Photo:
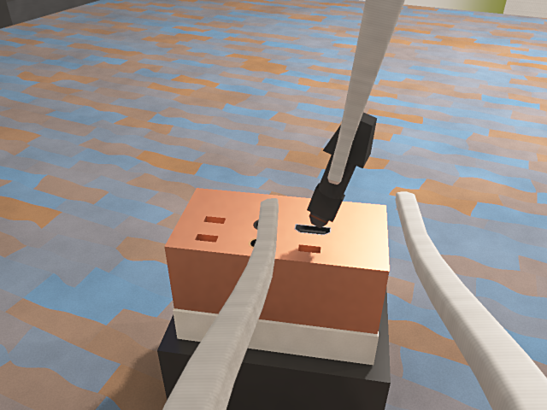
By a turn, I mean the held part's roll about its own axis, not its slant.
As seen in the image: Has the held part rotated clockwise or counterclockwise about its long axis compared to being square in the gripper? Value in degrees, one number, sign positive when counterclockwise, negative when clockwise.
-8
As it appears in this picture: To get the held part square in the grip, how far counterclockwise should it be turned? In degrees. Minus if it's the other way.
8
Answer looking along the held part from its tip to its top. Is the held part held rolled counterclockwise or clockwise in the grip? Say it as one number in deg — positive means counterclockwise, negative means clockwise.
8
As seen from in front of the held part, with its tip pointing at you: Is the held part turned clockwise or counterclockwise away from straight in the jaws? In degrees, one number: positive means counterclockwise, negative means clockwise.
8
